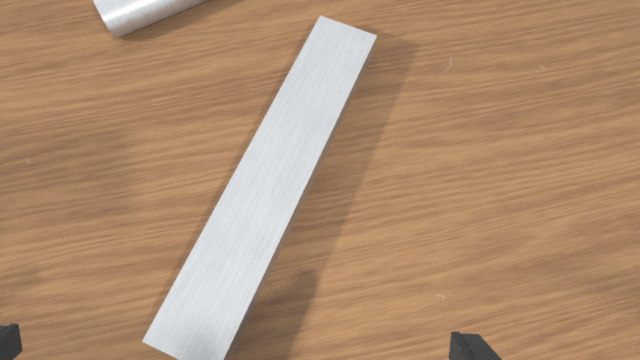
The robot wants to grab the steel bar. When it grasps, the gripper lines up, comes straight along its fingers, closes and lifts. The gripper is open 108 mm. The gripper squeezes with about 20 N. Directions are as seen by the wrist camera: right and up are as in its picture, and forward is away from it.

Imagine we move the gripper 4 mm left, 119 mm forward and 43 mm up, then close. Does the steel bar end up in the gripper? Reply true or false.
false

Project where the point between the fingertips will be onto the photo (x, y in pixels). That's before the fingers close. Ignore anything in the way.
(272, 174)

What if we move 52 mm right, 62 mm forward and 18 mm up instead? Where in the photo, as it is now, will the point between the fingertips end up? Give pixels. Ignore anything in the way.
(396, 237)

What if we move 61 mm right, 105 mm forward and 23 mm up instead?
(401, 216)

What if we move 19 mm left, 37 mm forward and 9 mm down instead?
(200, 325)
